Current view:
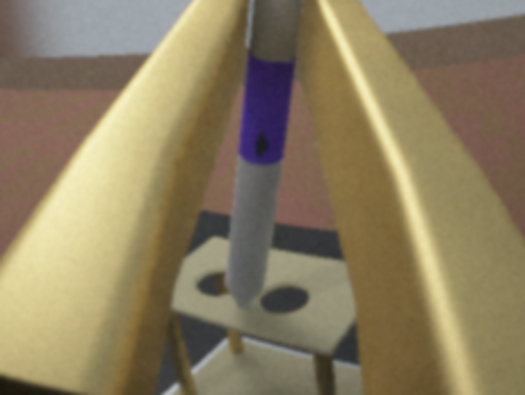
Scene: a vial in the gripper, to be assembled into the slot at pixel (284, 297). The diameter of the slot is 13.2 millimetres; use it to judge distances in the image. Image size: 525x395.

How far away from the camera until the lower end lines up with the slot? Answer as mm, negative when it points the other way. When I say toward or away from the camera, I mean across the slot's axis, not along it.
1.6
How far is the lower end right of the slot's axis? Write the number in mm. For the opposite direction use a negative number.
-11.4
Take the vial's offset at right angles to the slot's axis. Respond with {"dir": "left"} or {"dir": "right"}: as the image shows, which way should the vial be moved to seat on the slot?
{"dir": "right"}
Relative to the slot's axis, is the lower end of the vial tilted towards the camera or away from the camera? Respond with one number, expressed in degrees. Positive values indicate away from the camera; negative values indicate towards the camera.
10
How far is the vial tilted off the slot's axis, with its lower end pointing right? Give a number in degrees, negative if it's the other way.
-12
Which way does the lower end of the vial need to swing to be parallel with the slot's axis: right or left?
Right
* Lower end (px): [241, 305]
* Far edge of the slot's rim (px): [281, 284]
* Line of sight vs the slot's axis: 54°
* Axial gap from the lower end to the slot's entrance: 0.5 mm
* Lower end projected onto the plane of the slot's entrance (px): [241, 307]
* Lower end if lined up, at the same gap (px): [284, 295]
